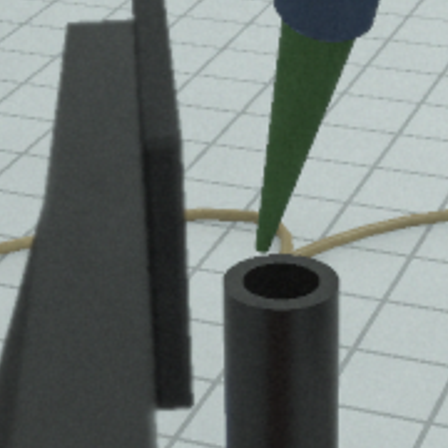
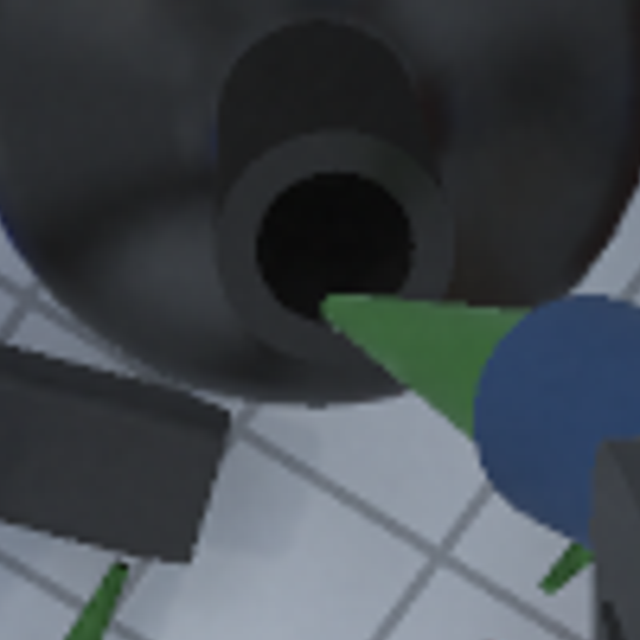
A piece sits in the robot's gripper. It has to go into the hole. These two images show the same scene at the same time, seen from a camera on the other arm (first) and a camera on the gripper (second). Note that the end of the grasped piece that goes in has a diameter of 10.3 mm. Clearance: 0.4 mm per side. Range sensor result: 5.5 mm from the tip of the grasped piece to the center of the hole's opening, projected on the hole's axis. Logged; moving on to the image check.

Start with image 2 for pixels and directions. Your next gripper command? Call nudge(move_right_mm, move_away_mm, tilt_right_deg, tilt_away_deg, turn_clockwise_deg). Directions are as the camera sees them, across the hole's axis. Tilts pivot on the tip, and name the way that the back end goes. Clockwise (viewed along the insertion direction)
nudge(0.4, -2.7, -18, 5, 0)
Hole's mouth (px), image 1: [281, 280]
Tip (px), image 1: [262, 248]
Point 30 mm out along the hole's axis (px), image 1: [280, 86]
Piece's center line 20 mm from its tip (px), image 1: [290, 140]
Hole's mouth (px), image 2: [335, 248]
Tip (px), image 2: [337, 308]
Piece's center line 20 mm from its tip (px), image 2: [442, 352]
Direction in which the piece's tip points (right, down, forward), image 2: [-0.32, -0.22, 0.92]
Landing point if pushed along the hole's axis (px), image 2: [334, 286]
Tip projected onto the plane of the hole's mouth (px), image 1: [262, 283]
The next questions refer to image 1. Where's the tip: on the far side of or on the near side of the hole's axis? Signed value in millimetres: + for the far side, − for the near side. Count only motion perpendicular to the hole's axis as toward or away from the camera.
-1
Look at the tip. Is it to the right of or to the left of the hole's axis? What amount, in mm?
Left, 3 mm
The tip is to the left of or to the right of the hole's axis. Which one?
Left
